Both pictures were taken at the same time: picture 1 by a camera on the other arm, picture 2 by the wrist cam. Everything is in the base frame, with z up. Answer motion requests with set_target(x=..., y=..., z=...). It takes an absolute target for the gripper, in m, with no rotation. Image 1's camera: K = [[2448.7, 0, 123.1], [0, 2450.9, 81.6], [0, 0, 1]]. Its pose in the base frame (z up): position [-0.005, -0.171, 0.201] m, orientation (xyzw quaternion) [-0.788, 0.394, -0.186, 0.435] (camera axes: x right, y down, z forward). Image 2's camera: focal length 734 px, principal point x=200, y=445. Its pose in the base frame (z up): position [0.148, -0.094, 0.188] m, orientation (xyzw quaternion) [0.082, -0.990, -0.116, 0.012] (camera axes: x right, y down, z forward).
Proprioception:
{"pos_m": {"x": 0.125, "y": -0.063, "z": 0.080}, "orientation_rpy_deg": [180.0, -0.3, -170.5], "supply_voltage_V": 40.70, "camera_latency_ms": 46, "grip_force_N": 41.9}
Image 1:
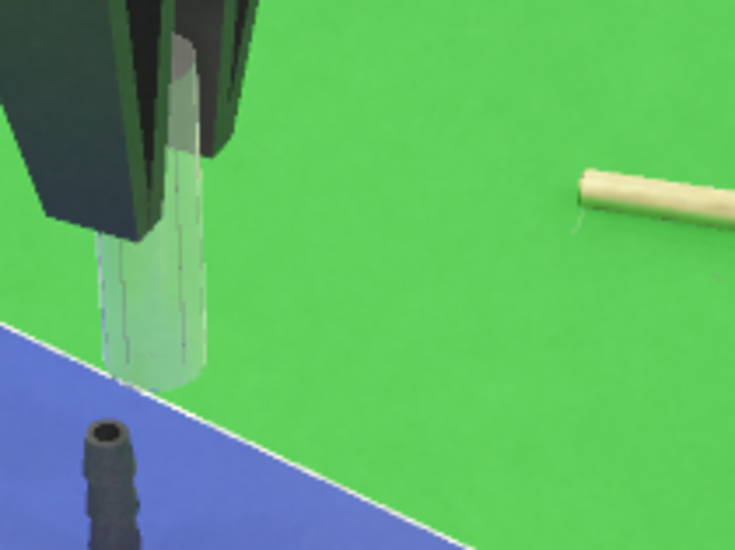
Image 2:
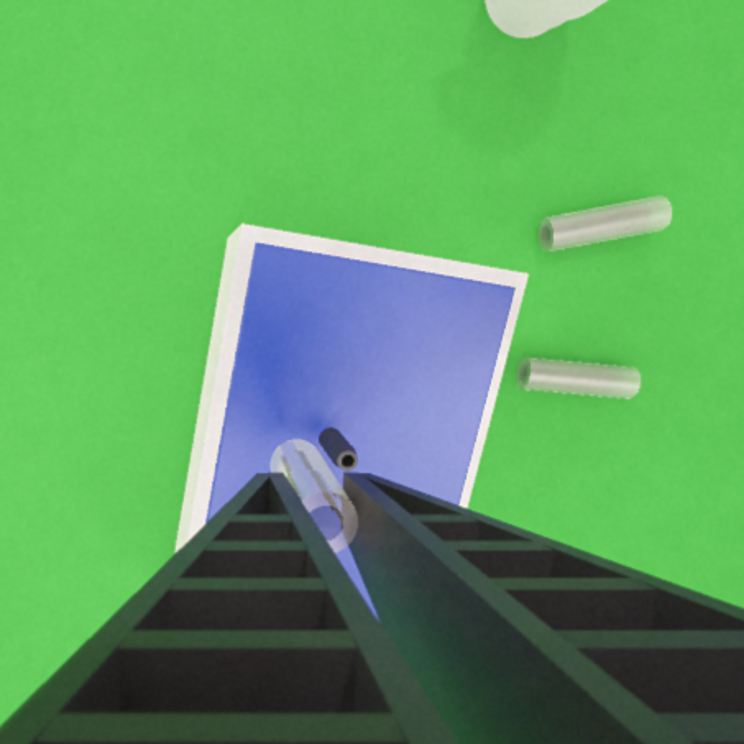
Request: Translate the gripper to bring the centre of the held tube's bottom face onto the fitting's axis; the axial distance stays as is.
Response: set_target(x=0.116, y=-0.065, z=0.080)
